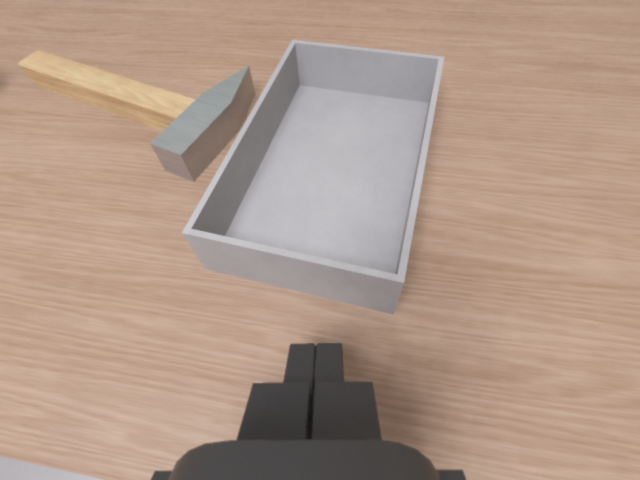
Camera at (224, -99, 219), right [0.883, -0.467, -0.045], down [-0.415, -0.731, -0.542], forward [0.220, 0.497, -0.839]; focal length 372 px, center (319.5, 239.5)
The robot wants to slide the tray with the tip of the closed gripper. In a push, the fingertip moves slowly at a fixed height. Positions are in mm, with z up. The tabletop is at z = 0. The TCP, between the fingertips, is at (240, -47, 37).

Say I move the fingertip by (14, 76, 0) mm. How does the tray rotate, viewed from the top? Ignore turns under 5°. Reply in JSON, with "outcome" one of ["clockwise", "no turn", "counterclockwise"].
{"outcome": "clockwise"}
